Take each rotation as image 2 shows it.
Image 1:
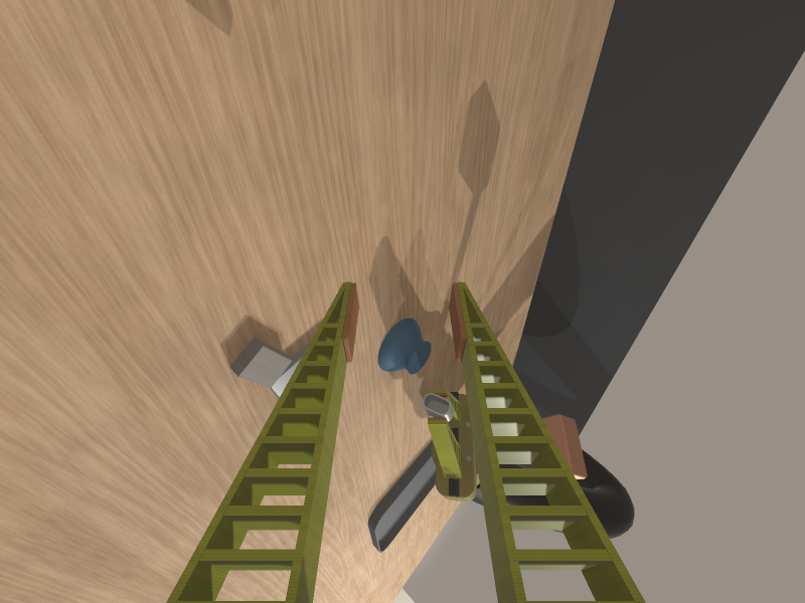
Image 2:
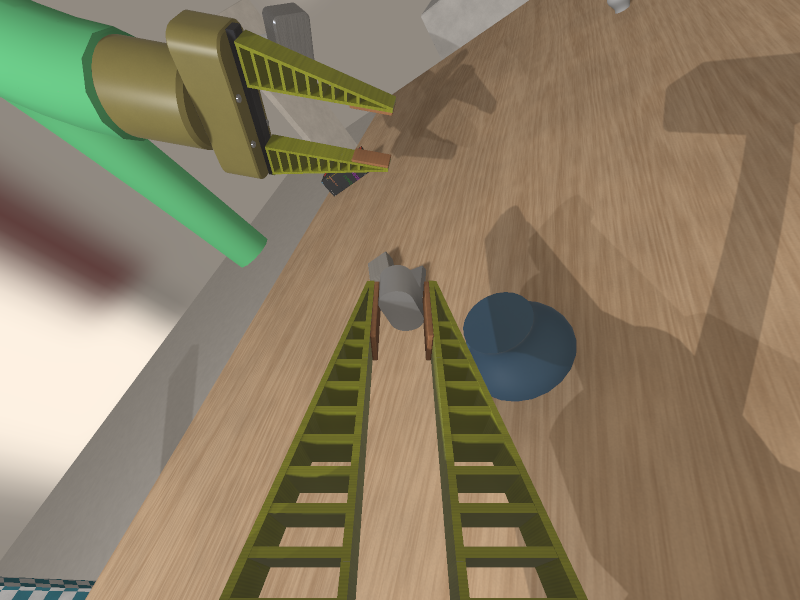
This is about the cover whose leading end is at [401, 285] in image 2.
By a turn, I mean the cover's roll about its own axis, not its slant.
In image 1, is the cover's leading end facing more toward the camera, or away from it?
Toward
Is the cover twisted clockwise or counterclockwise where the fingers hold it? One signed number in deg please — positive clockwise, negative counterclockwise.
-24
